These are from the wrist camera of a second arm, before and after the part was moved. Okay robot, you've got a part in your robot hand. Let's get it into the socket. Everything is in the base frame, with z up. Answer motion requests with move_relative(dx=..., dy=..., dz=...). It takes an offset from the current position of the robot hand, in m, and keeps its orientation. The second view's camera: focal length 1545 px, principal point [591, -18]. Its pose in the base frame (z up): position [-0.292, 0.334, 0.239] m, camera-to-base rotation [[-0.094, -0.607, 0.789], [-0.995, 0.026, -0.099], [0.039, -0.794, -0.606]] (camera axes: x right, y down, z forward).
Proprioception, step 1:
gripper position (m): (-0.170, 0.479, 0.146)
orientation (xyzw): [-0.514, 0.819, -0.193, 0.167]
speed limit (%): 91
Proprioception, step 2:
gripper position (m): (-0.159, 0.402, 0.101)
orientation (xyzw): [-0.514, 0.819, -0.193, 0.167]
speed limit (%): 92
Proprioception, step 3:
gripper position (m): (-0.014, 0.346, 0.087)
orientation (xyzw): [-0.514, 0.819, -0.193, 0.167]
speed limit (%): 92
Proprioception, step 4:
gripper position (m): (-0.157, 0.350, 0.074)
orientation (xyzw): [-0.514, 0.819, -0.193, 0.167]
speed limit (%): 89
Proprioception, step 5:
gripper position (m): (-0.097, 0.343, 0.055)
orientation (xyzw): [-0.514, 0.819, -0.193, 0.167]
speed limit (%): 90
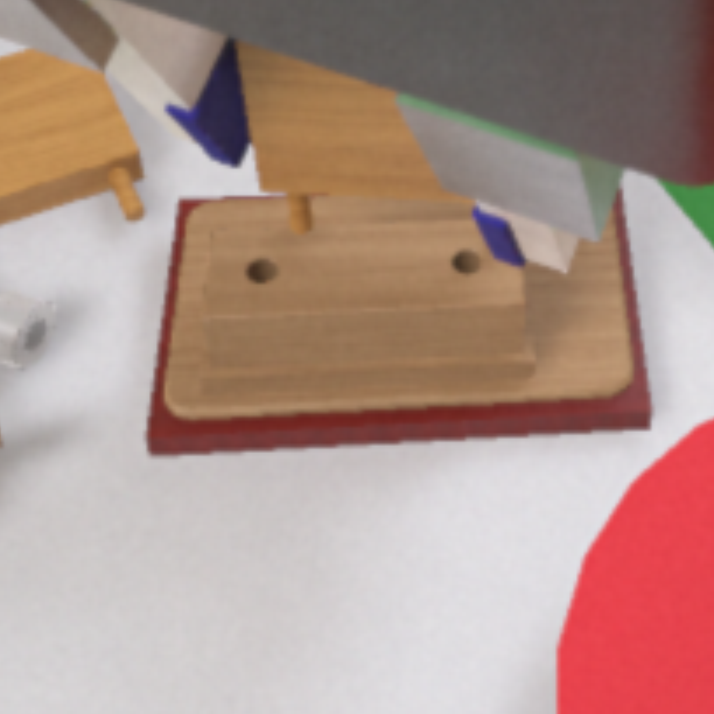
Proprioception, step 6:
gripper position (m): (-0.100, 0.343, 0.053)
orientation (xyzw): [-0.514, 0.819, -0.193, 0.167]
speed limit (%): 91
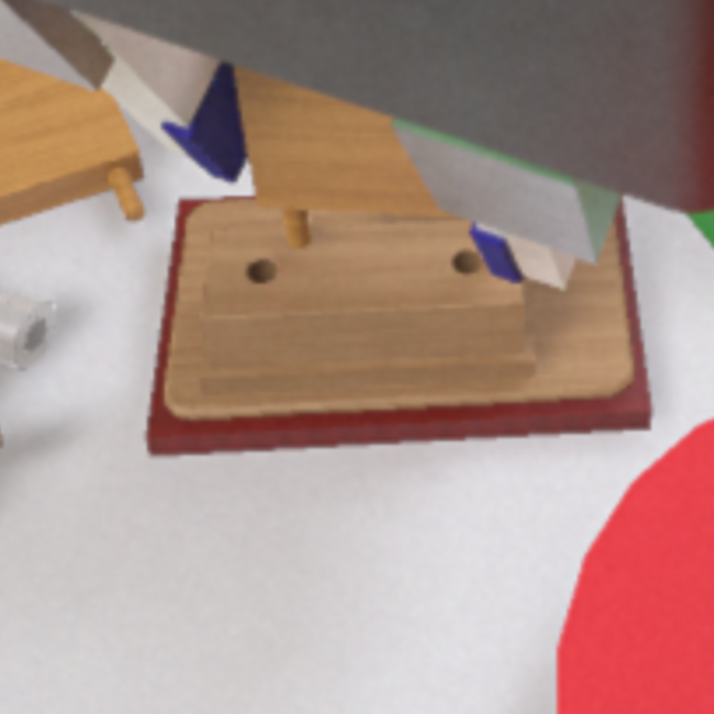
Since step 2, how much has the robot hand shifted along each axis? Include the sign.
(0.059, -0.059, -0.048)
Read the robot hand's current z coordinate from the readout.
0.053 m
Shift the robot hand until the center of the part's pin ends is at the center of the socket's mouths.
move_relative(dx=-0.003, dy=0.006, dz=-0.001)
